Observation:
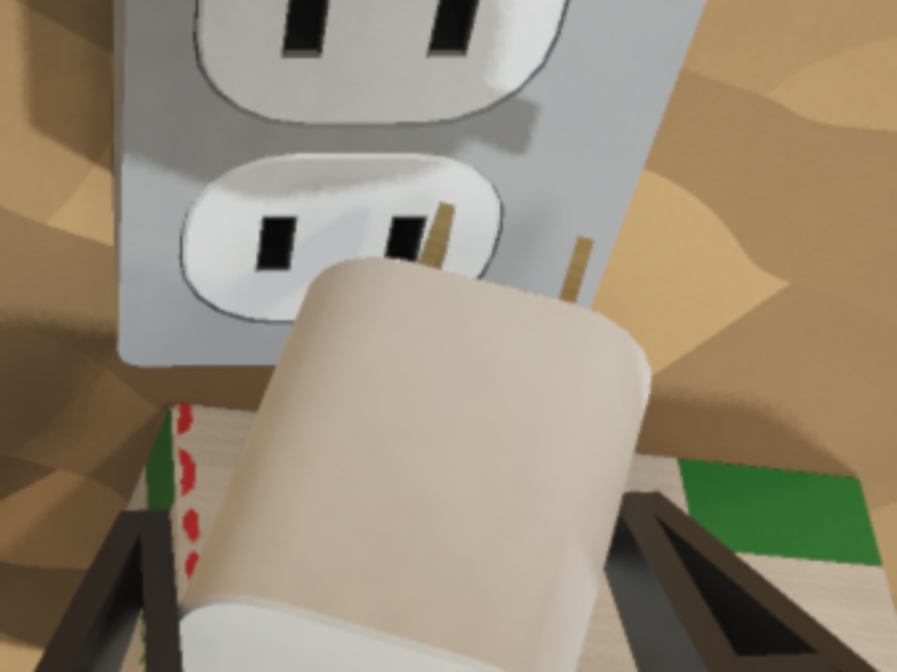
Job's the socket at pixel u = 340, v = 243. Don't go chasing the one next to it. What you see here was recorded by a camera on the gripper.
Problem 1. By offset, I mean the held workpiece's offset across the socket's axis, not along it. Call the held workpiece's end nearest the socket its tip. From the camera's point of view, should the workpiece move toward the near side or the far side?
Toward the far side.
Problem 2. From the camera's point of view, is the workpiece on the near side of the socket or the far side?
The near side.
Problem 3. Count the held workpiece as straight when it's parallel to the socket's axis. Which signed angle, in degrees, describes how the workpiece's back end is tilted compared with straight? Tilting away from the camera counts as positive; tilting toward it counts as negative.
-8°
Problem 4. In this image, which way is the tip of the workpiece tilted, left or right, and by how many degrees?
Right, 20 degrees
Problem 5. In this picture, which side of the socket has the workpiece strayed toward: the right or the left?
It has strayed toward the right.
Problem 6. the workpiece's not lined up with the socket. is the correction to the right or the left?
to the left
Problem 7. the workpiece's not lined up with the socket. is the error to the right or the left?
to the right
